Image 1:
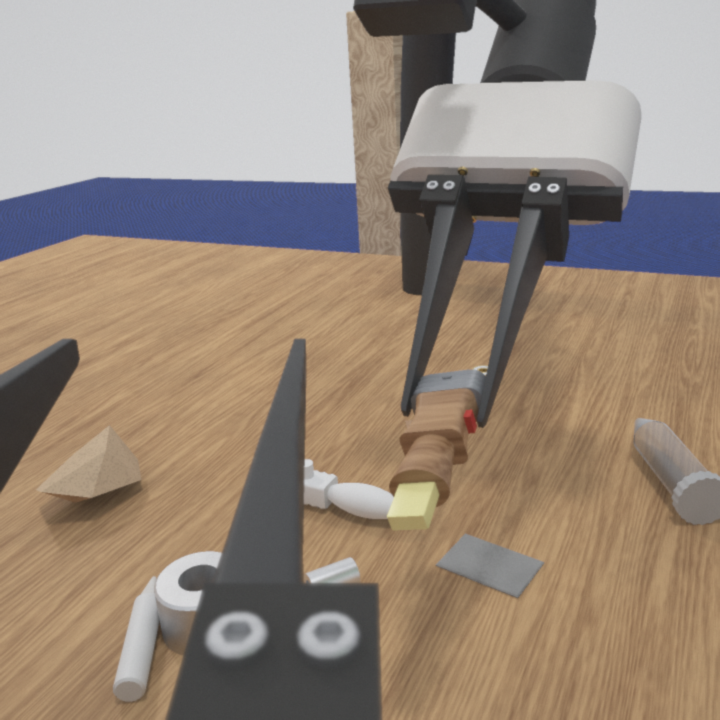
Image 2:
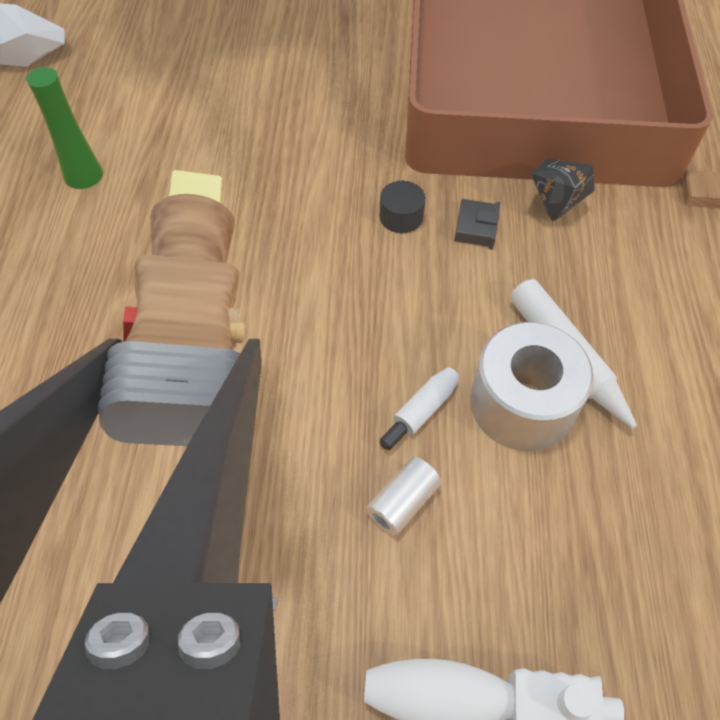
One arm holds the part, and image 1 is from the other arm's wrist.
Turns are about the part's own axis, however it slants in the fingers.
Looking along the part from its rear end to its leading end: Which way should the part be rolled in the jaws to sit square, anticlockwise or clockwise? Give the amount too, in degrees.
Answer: Anticlockwise, 13°
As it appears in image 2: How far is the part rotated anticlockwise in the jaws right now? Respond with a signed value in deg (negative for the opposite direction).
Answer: -13
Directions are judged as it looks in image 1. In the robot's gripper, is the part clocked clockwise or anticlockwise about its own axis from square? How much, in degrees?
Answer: Anticlockwise, 13°
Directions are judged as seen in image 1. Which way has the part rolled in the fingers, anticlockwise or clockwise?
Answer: Anticlockwise
